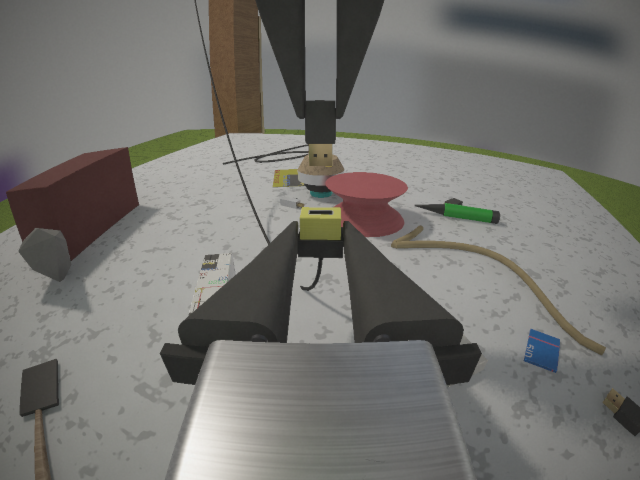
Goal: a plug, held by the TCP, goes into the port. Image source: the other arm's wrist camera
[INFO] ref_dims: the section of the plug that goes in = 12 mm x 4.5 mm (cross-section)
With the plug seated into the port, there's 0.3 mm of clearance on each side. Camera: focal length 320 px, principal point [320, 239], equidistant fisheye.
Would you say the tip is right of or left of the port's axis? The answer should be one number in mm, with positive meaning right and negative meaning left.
0

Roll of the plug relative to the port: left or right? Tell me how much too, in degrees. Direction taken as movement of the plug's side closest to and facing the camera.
0.0 deg

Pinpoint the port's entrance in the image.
[320, 212]

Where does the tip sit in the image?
[320, 165]

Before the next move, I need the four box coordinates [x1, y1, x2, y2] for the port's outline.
[309, 210, 332, 214]

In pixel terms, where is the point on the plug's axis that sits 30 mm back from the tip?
[320, 107]

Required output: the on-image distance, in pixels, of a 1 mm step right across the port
1.8

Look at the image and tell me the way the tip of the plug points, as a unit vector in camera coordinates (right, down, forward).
[0.00, 0.87, 0.48]

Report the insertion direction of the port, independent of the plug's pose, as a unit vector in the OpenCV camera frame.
[0.00, 0.87, 0.48]

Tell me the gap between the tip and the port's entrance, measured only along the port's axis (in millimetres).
27 mm

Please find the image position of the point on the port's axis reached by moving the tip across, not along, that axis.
[320, 165]

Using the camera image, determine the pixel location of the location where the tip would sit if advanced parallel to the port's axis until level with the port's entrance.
[320, 212]
